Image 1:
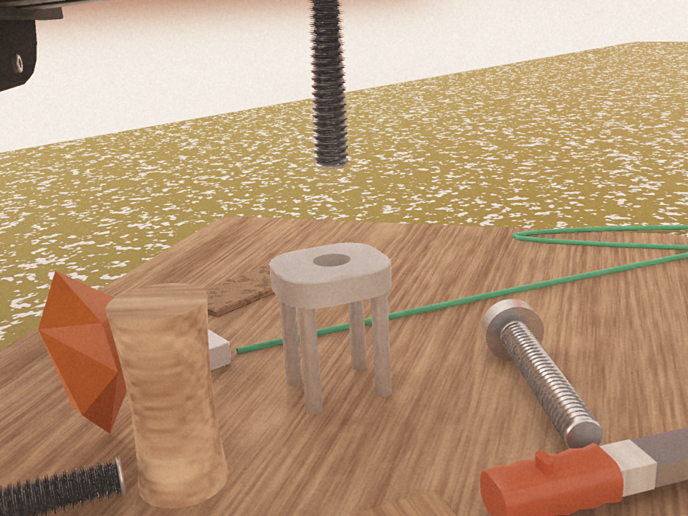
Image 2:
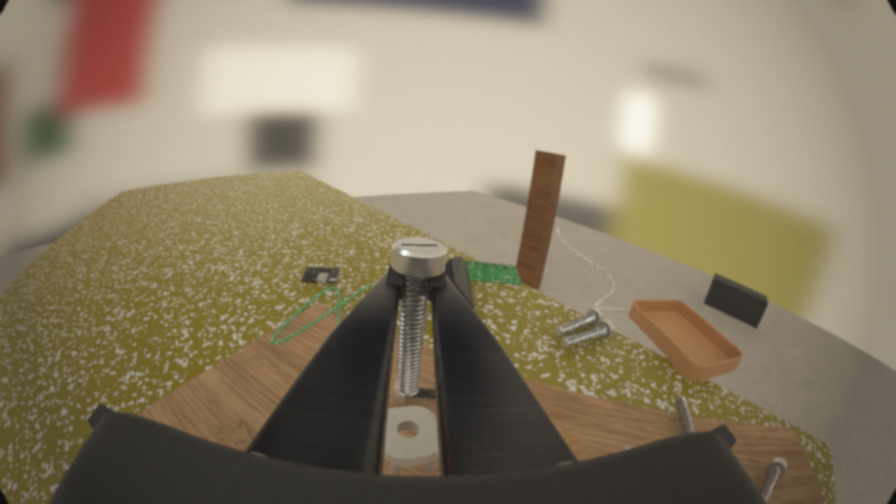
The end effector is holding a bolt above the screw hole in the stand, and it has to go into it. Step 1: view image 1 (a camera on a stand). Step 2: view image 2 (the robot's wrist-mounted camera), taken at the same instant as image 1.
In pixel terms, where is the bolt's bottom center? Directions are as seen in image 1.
[331, 165]

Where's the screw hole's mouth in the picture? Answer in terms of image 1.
[331, 259]

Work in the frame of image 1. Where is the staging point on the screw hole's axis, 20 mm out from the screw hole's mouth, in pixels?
[327, 194]

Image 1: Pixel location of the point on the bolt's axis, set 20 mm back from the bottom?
[328, 93]

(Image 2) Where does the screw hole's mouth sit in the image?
[408, 429]

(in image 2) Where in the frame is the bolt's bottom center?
[407, 389]

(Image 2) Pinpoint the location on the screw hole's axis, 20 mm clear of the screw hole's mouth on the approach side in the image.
[409, 404]

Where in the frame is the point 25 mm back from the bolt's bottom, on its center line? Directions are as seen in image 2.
[410, 345]

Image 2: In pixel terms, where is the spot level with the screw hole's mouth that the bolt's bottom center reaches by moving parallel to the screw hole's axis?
[406, 426]

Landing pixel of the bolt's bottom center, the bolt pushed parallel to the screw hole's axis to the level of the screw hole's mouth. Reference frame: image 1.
[337, 258]

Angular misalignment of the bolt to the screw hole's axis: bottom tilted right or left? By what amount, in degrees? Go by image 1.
1° left

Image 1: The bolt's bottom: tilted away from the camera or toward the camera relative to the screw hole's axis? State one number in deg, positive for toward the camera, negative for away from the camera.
-1

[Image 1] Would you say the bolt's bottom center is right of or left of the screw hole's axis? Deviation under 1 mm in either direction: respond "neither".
Right

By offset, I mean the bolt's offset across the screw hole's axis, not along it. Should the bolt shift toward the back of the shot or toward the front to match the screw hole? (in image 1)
Toward the front

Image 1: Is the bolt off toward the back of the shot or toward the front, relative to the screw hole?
Toward the back

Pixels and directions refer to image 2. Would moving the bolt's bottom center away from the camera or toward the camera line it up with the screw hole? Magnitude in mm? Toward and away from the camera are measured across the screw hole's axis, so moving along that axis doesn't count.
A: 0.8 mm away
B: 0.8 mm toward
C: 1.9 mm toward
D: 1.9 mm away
C

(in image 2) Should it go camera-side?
Yes.

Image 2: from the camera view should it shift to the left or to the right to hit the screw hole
to the right
